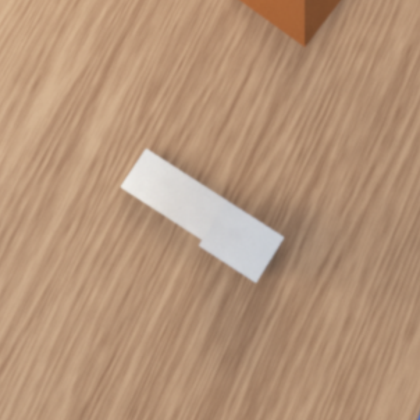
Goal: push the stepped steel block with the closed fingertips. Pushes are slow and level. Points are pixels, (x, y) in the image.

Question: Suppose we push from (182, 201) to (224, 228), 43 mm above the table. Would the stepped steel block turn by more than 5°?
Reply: No.
